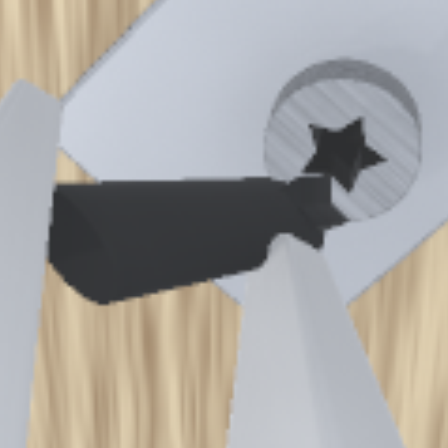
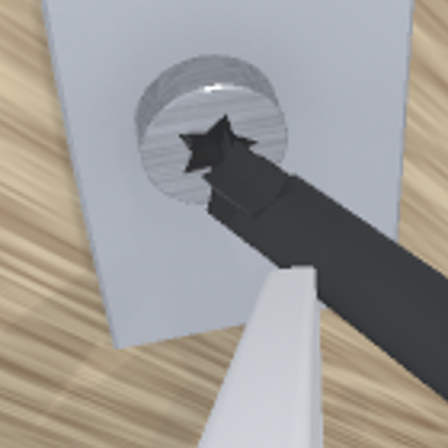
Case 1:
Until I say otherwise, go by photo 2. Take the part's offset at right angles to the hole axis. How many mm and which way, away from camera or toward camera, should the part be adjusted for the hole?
4.4 mm away from the camera.
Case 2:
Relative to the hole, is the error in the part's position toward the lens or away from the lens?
Toward the lens
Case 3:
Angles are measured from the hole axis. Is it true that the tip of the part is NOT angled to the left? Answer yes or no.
no
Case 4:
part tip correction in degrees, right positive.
30
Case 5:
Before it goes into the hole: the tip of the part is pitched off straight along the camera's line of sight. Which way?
Toward the lens
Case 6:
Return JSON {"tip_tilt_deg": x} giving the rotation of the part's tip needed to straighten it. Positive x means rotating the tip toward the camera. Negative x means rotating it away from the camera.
{"tip_tilt_deg": -7}
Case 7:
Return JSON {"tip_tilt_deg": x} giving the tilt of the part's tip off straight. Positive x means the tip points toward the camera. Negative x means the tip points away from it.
{"tip_tilt_deg": 7}
